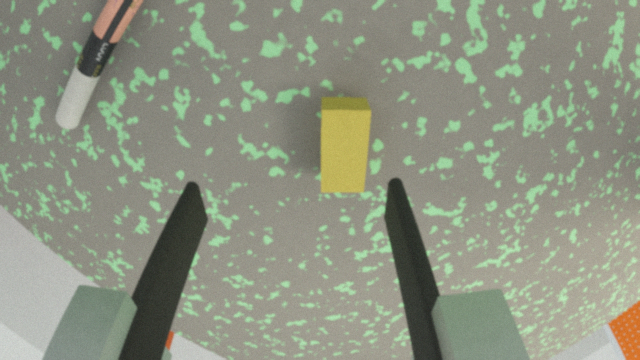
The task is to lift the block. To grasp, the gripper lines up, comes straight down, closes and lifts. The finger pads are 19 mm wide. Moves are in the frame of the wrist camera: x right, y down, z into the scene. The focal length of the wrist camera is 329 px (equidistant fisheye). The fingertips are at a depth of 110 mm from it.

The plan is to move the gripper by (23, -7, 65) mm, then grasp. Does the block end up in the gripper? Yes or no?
Yes

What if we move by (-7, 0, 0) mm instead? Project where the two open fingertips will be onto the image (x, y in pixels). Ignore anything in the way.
(184, 202) and (364, 200)

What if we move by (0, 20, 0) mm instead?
(205, 257) and (384, 256)

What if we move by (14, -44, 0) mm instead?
(243, 77) and (420, 75)
